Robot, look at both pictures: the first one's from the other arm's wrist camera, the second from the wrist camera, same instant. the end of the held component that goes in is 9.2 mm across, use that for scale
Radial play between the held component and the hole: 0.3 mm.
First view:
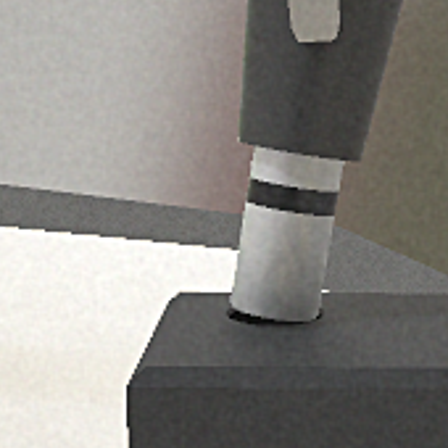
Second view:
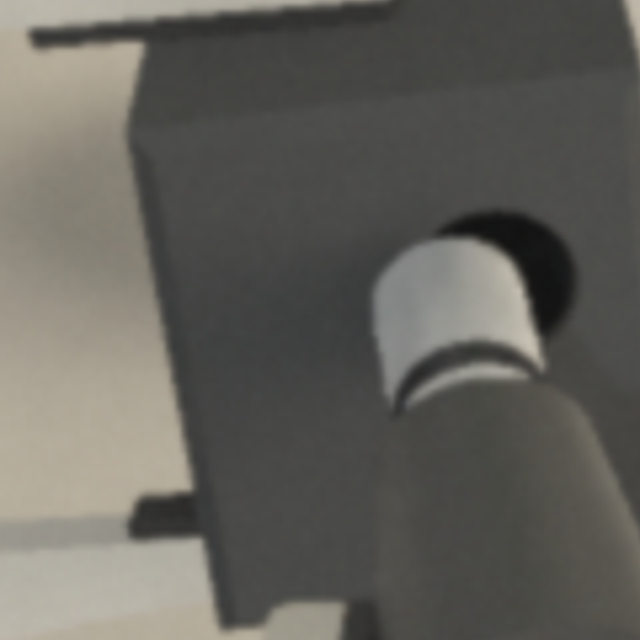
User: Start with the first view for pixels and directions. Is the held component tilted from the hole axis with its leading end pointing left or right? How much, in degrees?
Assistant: Left, 9°

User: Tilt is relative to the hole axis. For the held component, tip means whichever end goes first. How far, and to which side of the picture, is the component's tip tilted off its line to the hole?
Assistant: 9° to the left

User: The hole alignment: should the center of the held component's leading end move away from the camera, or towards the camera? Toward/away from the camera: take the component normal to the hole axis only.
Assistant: Away

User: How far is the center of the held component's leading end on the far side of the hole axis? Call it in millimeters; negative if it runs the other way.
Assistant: -3.0

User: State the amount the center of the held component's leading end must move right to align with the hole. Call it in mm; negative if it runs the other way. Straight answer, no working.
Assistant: 0.2

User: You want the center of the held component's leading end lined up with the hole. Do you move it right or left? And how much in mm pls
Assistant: Right, 0.2 mm

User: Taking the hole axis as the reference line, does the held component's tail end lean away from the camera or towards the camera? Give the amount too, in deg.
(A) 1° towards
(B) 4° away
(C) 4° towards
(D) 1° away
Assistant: B

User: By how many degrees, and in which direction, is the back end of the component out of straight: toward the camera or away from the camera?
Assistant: 4°, away from the camera

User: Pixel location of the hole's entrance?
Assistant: (275, 312)

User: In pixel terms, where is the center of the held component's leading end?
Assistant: (273, 311)

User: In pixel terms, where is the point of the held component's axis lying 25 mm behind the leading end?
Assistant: (312, 71)

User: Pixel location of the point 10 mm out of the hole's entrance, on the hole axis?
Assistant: (275, 220)

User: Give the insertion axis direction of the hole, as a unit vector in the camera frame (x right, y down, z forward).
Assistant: [-0.01, 0.98, 0.22]

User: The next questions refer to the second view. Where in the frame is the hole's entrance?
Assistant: (494, 286)

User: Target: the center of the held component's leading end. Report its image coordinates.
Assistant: (446, 298)

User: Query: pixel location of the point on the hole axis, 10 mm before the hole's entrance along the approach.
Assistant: (502, 361)

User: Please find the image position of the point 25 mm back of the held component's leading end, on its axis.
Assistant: (506, 561)

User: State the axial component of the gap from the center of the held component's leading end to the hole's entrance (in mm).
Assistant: 0.9 mm

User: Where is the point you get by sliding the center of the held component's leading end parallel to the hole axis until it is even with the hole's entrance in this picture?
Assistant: (446, 291)

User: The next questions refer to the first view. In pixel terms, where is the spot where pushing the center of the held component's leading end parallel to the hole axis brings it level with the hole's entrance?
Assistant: (273, 320)

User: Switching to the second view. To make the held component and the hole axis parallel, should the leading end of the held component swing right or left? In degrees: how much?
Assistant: Right, 5°
